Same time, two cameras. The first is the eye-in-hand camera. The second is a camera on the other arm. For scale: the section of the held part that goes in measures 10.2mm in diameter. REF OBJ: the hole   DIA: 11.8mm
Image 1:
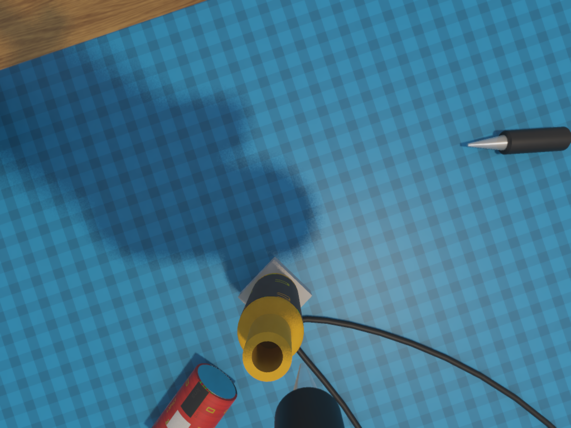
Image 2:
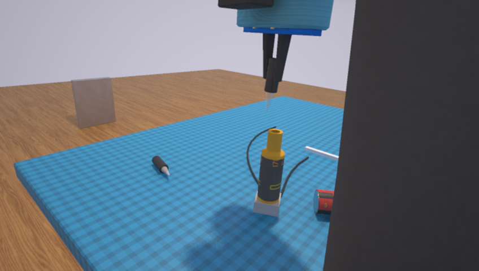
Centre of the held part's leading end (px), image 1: [303, 365]
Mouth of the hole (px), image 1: [267, 356]
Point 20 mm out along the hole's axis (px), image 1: [264, 381]
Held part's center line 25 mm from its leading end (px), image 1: [308, 419]
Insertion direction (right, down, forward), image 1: [0.00, 0.00, 1.00]
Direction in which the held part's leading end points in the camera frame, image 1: [0.00, -0.09, 1.00]
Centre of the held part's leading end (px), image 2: [267, 110]
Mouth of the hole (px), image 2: [275, 131]
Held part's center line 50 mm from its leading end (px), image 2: [274, 70]
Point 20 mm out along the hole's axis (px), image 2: [277, 116]
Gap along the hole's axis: 24.5 mm
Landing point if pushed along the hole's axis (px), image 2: [265, 129]
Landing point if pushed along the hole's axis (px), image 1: [299, 338]
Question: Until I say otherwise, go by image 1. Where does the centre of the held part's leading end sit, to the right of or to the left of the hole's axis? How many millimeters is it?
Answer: Right, 12.2 mm
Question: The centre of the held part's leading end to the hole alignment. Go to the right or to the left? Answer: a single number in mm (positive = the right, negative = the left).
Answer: -12.2
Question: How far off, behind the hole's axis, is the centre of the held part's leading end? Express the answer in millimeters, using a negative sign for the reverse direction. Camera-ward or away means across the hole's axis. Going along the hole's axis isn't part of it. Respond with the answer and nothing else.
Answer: -7.2
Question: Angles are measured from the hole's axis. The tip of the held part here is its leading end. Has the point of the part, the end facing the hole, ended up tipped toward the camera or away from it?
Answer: Toward the camera
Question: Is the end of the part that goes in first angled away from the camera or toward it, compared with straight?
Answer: toward
